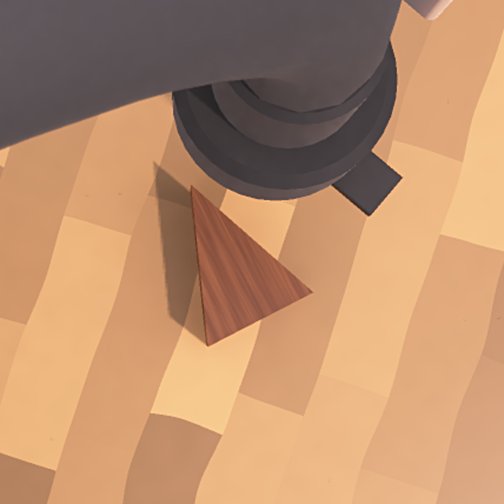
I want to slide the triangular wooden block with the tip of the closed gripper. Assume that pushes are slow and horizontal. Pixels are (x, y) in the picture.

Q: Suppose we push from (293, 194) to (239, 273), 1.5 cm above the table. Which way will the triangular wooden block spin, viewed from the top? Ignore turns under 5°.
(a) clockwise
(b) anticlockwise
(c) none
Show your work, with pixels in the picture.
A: In the picture, it goes mostly down.
The center of mass is at (235, 275).
The push's line passes through the center of mass.
Pushing down, through the center of mass, slides it with almost no turn.
Answer: c
